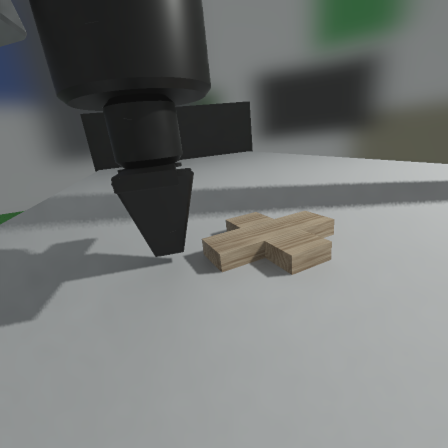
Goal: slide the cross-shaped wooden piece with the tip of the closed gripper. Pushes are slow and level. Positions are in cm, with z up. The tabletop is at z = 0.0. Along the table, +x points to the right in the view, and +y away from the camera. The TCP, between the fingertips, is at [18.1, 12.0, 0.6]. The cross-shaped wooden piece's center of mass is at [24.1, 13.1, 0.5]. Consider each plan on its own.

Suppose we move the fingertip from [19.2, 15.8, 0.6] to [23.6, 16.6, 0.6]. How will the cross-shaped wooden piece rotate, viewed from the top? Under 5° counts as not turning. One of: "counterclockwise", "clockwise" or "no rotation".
clockwise

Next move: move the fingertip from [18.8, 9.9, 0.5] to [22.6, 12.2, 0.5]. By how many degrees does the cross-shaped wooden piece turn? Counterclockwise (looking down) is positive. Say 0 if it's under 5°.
0

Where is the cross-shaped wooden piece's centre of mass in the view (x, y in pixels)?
[270, 236]

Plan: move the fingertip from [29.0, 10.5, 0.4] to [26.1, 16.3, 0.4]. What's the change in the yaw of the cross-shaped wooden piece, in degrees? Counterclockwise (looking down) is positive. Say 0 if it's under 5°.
42

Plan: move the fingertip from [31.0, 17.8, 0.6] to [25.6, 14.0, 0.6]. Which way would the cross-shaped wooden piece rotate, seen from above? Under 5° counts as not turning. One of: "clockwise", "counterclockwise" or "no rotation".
no rotation

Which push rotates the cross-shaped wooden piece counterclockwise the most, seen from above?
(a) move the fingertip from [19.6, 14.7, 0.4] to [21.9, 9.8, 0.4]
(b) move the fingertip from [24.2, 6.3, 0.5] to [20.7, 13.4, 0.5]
(a)

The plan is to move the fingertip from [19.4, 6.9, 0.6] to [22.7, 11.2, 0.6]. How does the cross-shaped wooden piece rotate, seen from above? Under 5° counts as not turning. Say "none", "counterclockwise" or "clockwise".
clockwise

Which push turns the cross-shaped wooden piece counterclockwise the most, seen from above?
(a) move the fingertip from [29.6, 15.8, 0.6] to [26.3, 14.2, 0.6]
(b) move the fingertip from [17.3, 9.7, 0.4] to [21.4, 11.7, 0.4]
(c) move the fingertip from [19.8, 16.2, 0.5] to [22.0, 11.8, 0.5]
(c)

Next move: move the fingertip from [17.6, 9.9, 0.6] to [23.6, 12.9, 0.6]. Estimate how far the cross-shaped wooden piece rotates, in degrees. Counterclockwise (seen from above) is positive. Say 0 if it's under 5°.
0

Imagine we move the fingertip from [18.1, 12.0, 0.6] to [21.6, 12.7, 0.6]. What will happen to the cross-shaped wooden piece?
It slides along with almost no turn.

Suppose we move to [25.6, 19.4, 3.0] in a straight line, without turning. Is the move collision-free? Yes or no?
Yes

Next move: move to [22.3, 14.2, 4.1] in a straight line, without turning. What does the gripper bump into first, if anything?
Nothing

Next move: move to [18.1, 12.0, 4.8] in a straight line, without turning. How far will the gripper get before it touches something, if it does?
All the way
